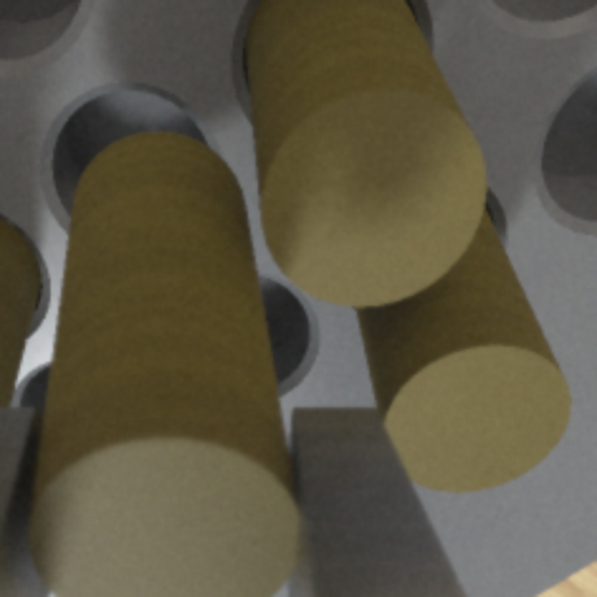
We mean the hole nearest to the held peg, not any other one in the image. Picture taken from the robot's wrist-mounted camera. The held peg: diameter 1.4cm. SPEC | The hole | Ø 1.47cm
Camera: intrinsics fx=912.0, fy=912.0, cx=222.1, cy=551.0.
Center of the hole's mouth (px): [133, 180]
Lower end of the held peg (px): [160, 221]
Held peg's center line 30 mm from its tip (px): [164, 456]
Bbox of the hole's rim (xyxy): [50, 95, 213, 255]
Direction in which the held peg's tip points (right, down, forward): [-0.06, -0.70, 0.71]
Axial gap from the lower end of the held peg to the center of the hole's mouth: 11.3 mm
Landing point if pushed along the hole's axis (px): [164, 161]
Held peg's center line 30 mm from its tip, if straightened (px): [141, 464]
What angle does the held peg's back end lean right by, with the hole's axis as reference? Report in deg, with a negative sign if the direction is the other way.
2
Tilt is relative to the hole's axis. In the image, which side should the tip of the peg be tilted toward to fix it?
Right
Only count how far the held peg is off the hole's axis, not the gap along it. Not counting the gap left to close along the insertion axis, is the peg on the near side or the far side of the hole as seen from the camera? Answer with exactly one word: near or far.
near
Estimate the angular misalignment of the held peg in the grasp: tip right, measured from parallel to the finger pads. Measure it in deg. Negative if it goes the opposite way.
-3
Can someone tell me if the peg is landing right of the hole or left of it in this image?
It's landing right of it.
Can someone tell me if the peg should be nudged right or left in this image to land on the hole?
It should be nudged left.
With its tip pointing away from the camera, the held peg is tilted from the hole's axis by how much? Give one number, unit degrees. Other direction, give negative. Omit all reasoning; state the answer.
1
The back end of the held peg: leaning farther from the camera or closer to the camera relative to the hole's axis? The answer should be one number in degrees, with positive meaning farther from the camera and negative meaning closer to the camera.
-1
